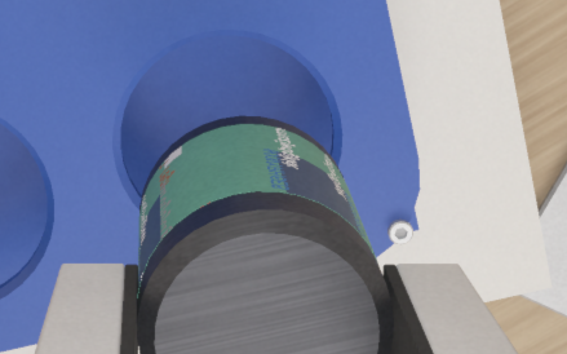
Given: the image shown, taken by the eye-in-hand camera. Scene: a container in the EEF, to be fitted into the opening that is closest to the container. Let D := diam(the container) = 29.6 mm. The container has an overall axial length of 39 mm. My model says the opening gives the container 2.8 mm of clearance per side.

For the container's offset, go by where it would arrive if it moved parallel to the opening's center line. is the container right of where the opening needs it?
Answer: yes
